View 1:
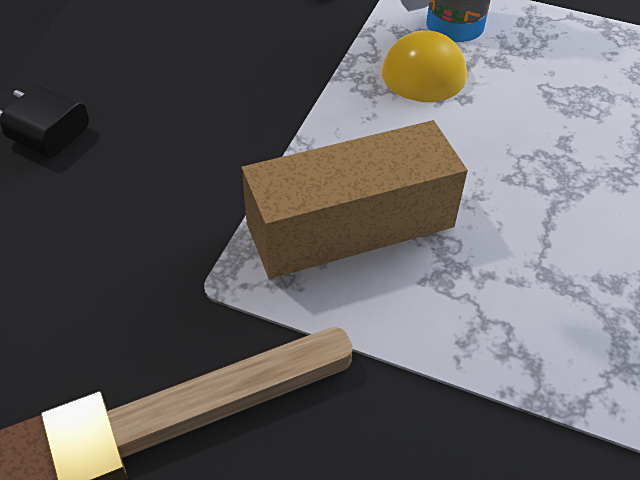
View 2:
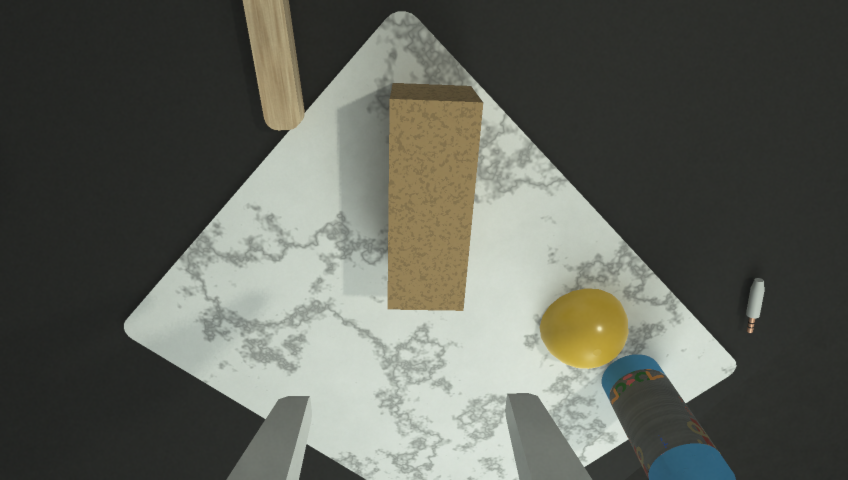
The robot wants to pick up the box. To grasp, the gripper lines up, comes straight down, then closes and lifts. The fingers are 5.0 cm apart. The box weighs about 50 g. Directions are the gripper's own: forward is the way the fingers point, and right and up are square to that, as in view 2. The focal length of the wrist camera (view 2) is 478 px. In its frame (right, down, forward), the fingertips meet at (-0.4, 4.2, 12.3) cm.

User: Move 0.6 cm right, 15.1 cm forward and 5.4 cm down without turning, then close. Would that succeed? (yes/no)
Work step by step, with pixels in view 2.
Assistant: Open fingertips: (377, 279) and (462, 279)
Their height above the table: 1.5 cm
Way in: clear.
The fingers overlap it by 3.0 cm from their tips.
Width at the pads: 4.0 cm
Once gripped, the pads press on it head-on.
Weight: about 50 g
Center of mass: (428, 199), 5.4 cm horizontally from the middle of where it's gripped
The pads can hold that.
Answer: yes

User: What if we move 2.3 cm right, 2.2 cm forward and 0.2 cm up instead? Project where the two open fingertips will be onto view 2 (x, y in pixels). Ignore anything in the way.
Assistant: (401, 343) and (569, 342)

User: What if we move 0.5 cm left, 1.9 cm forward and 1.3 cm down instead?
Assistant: (308, 390) and (473, 388)

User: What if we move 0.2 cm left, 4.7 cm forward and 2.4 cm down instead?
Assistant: (335, 356) and (471, 355)

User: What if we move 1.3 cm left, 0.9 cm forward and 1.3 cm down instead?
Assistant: (275, 416) and (452, 414)
